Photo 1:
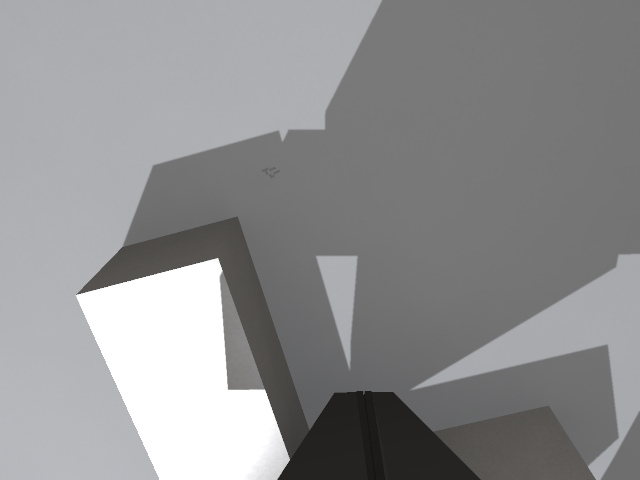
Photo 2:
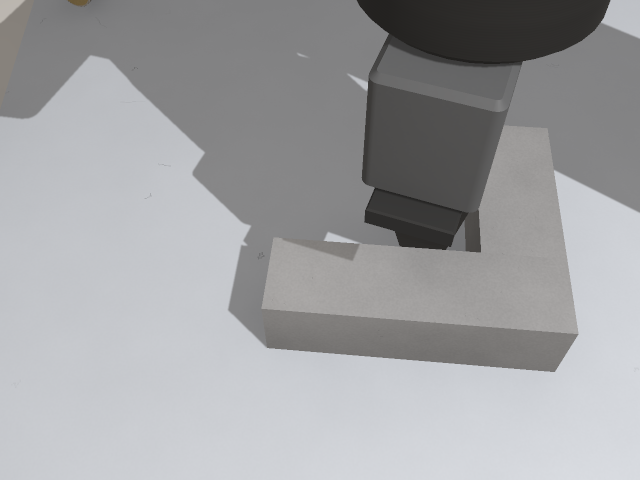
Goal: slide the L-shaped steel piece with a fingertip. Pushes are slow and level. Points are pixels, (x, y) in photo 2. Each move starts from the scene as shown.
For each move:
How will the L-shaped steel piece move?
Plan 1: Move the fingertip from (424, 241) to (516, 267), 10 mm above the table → It slides, and turns clockwise by about 15° (seen from above).
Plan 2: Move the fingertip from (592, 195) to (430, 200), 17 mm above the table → It slides, and turns counterclockwise by about 30° (seen from above).
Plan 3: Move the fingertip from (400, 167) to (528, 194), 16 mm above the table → It slides, and turns clockwise by about 25° (seen from above).
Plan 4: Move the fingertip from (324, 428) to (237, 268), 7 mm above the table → It slides, and turns clockwise by about 25° (seen from above).
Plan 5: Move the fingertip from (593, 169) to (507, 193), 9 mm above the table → It slides, and turns counterclockwise by about 15° (seen from above).
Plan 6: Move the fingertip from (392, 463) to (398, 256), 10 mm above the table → It slides, and turns clockwise by about 30° (seen from above).
